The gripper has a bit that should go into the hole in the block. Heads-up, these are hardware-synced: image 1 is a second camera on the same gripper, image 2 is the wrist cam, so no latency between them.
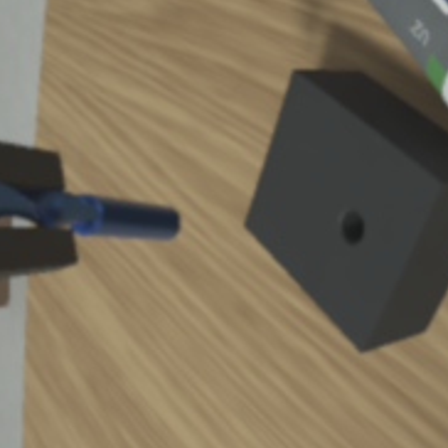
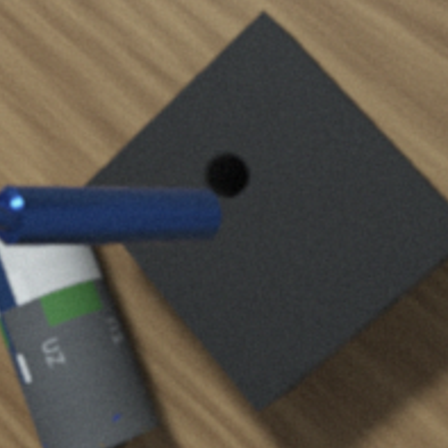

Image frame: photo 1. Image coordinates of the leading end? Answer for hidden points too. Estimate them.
[167, 223]
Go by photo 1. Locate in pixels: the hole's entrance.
[351, 227]
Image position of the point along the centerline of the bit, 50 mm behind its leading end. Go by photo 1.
[31, 208]
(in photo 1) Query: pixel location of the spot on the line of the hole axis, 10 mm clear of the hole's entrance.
[322, 231]
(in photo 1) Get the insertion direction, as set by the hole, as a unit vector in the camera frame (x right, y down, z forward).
[0.86, -0.11, 0.50]
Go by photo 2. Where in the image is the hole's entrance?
[226, 176]
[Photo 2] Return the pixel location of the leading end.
[207, 215]
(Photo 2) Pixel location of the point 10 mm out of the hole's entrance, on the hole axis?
[212, 173]
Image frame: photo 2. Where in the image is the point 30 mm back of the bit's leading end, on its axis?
[33, 215]
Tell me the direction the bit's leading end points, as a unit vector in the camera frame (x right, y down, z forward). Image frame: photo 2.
[0.83, 0.00, 0.55]
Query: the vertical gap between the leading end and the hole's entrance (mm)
46 mm
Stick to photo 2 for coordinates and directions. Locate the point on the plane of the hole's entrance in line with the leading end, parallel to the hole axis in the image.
[278, 222]
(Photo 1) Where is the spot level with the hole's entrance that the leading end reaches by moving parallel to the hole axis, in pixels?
[317, 203]
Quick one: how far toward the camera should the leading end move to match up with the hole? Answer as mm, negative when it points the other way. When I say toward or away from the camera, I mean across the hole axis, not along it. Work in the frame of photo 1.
+11
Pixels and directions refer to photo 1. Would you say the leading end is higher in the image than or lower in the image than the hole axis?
Higher
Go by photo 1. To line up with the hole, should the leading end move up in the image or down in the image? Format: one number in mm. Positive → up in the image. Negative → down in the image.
-7
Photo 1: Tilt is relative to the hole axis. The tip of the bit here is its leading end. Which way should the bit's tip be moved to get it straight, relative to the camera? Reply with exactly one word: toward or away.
toward
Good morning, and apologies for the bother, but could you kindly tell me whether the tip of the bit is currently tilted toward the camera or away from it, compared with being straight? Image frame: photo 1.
Away
